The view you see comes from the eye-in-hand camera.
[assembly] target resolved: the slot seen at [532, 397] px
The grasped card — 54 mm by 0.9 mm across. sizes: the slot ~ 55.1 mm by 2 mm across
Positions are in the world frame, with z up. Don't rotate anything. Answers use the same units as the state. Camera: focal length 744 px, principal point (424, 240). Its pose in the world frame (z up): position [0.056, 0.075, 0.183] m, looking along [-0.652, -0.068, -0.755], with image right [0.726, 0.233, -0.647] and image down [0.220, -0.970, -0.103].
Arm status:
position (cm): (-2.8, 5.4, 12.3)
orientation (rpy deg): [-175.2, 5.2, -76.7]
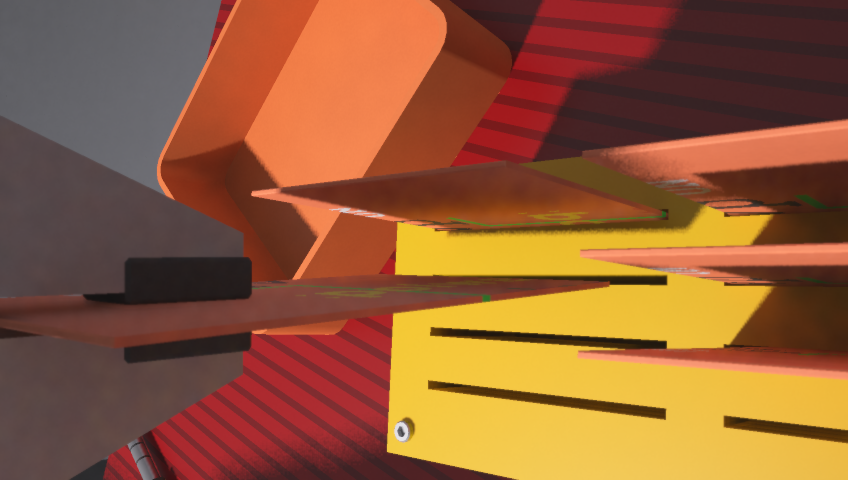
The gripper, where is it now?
(-2.8, 5.4, 12.3)
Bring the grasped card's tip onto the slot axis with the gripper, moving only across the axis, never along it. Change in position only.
(0.9, -2.1, 0.0)
